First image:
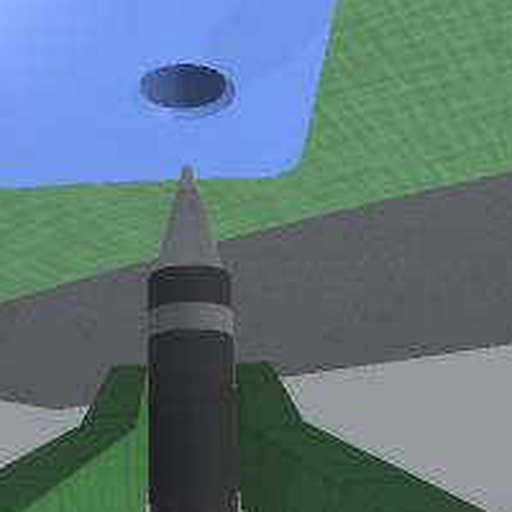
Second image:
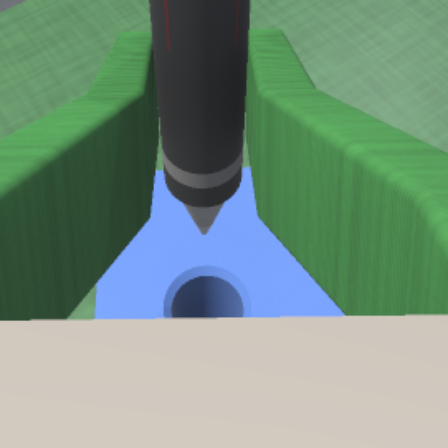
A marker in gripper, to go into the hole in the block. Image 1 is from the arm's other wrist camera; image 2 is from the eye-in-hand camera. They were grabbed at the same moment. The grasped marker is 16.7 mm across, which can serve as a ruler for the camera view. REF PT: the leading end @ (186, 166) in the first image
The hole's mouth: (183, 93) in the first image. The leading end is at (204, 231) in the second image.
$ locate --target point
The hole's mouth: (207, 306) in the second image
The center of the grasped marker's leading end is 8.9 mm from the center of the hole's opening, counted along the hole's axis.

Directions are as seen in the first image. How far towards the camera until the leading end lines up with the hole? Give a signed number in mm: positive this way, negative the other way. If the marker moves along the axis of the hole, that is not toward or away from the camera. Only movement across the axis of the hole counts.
14.7
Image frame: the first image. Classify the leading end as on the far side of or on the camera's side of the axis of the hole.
far side
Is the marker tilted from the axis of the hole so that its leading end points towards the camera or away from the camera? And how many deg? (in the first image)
0 deg
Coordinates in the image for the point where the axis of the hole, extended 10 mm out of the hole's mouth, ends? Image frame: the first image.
(183, 136)
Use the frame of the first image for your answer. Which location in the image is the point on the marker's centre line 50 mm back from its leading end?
(191, 401)
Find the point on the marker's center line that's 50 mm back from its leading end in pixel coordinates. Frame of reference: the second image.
(201, 101)
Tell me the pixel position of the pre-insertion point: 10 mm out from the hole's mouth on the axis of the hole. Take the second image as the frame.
(207, 287)
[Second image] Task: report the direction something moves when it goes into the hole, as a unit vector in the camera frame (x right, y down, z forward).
[0.02, 0.67, 0.74]
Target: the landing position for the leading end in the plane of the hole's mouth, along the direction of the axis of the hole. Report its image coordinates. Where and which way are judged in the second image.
(204, 249)
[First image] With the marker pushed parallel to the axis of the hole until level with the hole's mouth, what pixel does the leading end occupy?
(186, 130)
